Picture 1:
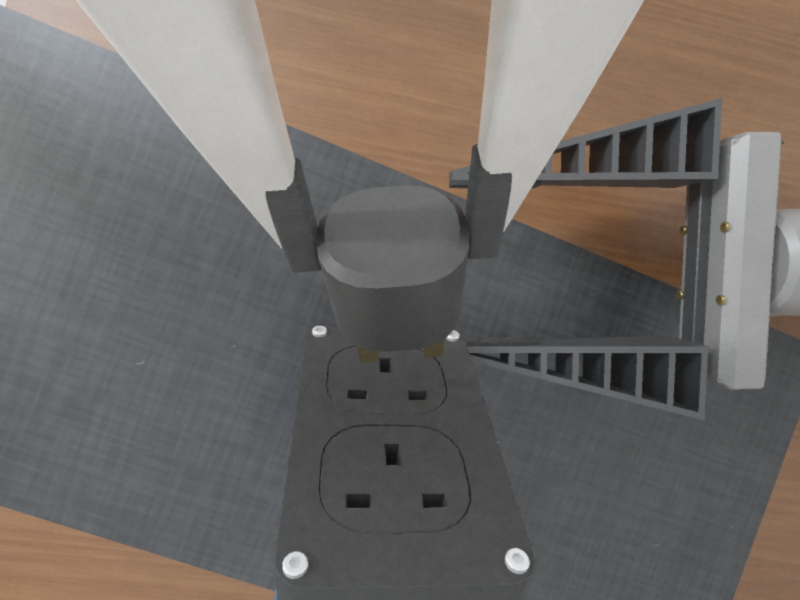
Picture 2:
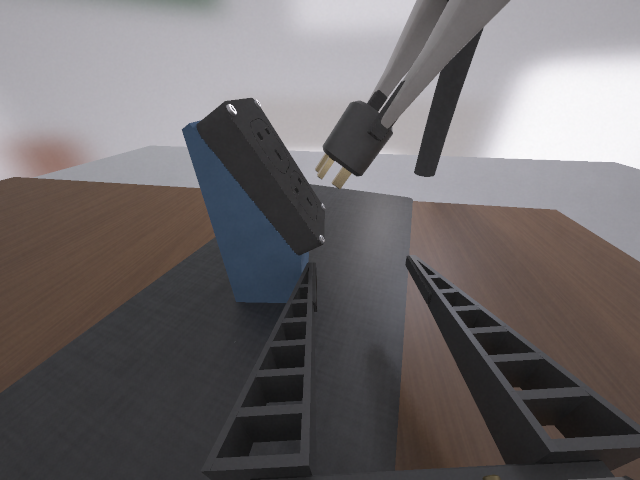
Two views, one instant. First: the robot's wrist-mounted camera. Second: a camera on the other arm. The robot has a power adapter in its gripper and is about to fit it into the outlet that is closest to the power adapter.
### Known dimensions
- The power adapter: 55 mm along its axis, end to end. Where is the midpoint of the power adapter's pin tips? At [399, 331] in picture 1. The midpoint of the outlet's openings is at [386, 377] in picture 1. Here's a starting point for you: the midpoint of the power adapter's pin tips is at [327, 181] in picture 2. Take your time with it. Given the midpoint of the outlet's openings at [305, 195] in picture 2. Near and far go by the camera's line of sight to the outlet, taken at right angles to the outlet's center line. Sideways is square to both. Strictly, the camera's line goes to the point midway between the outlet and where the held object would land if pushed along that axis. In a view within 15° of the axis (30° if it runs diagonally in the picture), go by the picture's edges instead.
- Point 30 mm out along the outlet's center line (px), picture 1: [393, 310]
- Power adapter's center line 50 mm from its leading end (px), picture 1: [392, 238]
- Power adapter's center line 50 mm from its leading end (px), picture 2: [368, 121]
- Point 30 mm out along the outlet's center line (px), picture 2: [337, 177]
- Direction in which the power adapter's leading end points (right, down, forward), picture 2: [-0.57, 0.75, 0.34]
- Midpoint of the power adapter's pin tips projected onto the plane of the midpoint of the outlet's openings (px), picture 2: [303, 194]
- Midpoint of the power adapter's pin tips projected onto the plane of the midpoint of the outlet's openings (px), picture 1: [393, 380]
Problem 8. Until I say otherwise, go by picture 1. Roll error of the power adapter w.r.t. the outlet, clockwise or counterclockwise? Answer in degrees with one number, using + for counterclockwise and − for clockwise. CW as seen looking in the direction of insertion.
0.0
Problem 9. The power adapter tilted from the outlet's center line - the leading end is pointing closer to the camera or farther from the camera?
Farther
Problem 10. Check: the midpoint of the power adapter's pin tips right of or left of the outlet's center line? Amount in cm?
Right, 0.29 cm
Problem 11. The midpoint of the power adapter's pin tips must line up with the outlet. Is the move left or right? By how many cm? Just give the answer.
Left, 0.29 cm
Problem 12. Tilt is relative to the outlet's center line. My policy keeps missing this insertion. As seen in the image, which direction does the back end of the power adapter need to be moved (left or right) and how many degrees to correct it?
Right, 5.7 degrees
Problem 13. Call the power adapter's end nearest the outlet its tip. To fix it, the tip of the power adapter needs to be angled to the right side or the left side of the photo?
It needs to be angled to the left side.
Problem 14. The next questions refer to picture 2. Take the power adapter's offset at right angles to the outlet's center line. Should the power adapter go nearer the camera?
No
